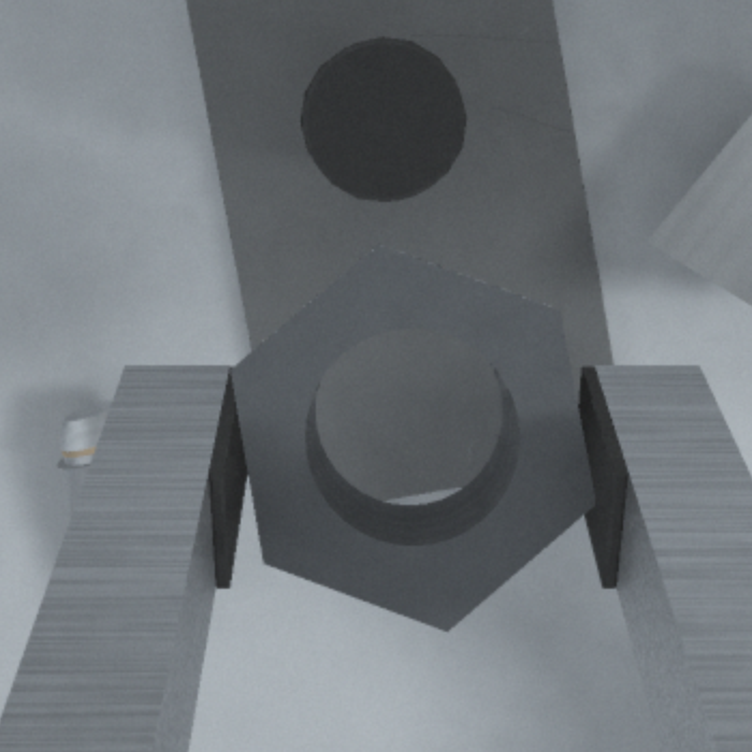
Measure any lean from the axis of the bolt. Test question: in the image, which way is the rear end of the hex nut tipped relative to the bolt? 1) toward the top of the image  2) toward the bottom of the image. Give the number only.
1

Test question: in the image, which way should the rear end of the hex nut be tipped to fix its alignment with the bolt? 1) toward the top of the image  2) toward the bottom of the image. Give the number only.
2

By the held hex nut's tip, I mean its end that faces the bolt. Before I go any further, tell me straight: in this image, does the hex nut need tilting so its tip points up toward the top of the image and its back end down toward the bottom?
Yes

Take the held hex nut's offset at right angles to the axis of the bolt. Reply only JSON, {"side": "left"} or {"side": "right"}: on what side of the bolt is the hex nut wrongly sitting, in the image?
{"side": "right"}

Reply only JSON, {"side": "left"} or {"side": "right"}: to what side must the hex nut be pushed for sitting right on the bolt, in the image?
{"side": "left"}

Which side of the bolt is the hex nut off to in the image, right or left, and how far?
Right, 2.6 mm

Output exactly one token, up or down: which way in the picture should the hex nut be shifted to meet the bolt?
up

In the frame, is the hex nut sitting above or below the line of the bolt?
Below
